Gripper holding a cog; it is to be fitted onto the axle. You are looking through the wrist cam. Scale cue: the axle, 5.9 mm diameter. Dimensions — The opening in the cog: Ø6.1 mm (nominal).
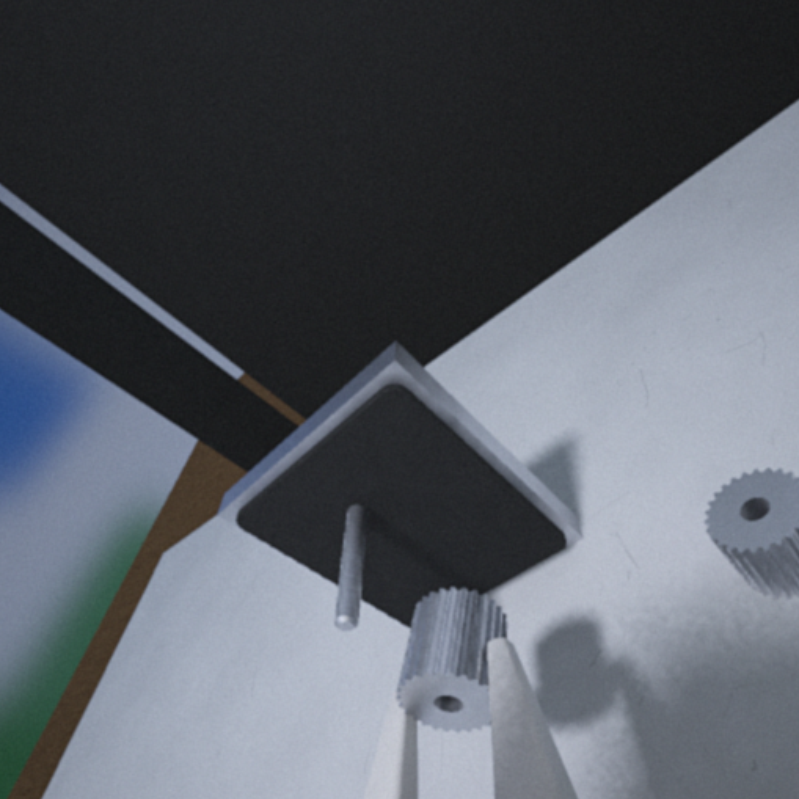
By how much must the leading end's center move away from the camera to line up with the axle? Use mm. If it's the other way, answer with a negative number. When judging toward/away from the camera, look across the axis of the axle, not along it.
+7.5

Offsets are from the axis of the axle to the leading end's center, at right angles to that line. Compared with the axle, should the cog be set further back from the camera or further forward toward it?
Further back

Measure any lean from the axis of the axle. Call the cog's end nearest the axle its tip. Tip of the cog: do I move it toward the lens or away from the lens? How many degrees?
Toward the lens, 4°

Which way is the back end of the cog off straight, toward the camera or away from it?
Toward the camera, by 4°.

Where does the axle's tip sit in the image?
(345, 626)

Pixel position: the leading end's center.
(460, 619)

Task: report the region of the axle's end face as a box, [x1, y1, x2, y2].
[337, 621, 354, 631]

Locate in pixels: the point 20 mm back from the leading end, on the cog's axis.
(450, 694)

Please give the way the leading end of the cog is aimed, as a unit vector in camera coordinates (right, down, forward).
[0.12, -0.64, 0.76]

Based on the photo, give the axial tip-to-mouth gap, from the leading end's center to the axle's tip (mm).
3.2 mm

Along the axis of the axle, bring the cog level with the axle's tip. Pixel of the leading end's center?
(460, 608)

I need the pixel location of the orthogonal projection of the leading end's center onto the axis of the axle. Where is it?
(344, 637)

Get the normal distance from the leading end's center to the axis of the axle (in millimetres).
28.1 mm
